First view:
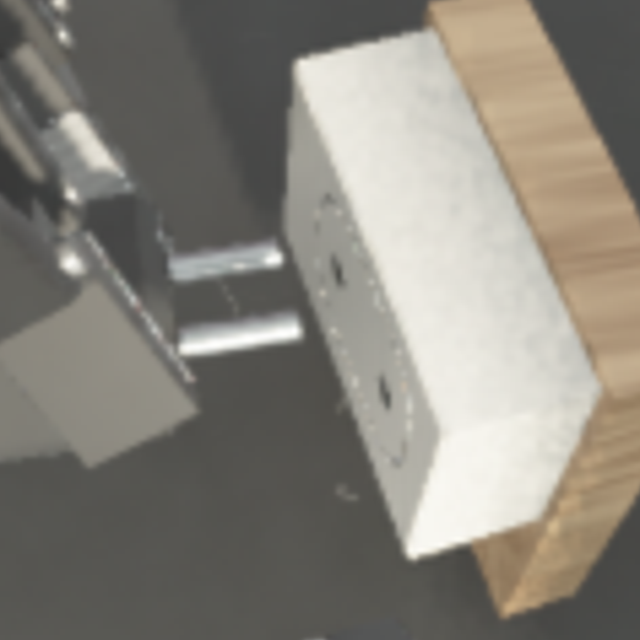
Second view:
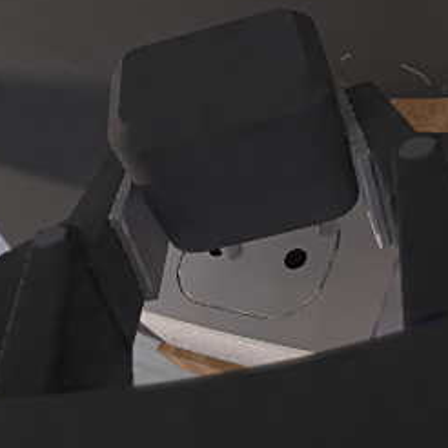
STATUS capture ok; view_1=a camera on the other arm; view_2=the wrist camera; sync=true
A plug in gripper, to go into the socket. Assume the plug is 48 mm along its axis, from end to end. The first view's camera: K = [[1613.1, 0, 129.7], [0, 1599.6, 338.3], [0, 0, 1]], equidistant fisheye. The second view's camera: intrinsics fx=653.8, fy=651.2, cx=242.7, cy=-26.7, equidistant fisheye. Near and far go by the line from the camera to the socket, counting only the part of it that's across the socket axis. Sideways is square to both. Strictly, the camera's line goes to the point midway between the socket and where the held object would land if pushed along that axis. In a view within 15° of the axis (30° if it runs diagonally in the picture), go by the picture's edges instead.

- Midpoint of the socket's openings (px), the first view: (360, 330)
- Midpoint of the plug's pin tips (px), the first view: (289, 287)
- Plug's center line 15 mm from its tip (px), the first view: (178, 305)
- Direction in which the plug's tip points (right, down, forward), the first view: [0.99, -0.16, -0.03]
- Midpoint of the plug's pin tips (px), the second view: (281, 240)
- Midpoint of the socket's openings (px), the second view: (255, 252)
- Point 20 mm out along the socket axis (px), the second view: (213, 200)
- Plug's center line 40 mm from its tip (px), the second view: (223, 101)
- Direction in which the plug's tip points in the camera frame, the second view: [0.26, 0.81, 0.52]
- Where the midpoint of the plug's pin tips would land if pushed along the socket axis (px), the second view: (294, 257)
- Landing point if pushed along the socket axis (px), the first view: (338, 274)
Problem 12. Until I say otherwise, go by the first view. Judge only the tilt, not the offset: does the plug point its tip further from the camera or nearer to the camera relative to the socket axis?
Nearer
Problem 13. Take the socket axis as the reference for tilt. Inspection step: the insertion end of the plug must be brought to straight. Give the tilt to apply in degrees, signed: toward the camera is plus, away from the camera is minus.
-6°
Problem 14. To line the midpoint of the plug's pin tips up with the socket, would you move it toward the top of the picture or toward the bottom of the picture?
Down
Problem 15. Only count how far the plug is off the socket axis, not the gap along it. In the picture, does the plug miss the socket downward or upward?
It misses upward in the picture.
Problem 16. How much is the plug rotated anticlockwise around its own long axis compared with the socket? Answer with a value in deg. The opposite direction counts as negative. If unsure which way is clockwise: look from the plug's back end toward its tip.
30
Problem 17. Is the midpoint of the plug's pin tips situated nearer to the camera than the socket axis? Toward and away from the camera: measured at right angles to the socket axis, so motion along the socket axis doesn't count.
No
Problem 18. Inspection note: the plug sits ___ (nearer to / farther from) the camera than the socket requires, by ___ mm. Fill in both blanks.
Farther from, 4.2 mm
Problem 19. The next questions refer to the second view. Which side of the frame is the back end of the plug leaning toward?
Right
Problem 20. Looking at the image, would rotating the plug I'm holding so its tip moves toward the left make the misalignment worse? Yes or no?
Yes
